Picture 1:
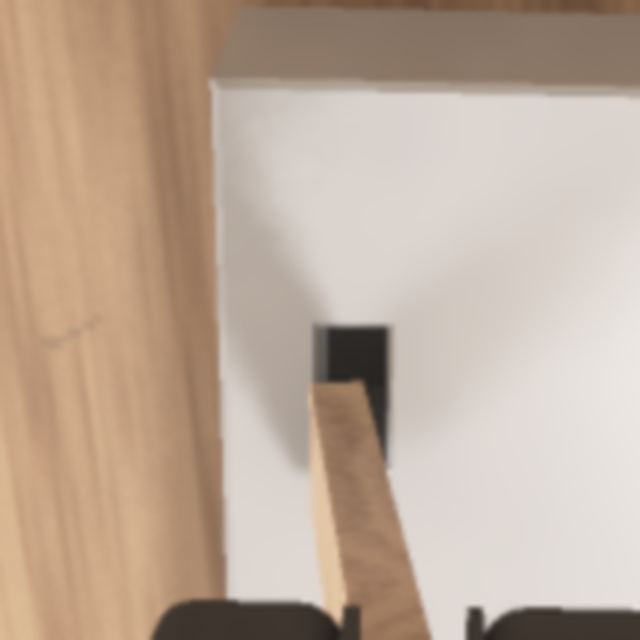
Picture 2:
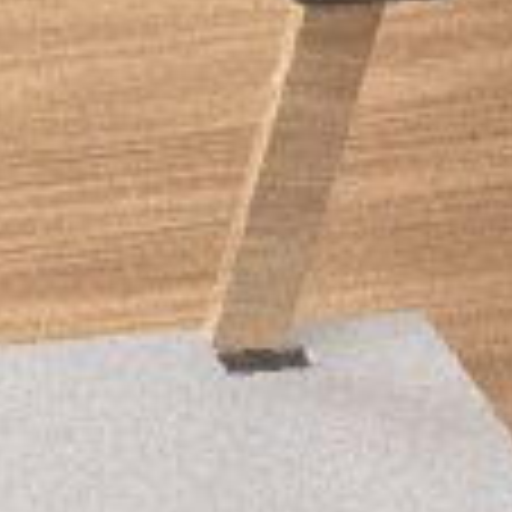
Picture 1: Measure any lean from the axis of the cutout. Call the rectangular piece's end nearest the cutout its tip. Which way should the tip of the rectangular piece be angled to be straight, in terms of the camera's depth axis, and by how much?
Toward the camera, 9°
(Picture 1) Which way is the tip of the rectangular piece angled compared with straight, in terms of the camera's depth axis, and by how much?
Away from the camera, 9°
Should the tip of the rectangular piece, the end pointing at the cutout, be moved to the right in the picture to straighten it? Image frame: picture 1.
Yes
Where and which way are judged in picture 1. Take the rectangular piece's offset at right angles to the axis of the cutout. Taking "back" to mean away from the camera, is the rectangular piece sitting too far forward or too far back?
too far back
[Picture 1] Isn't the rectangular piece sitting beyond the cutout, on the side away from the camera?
Yes
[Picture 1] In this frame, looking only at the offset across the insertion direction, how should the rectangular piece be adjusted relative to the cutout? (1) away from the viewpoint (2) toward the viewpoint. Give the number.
2
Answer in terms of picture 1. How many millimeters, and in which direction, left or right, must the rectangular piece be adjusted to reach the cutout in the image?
0.9 mm, right
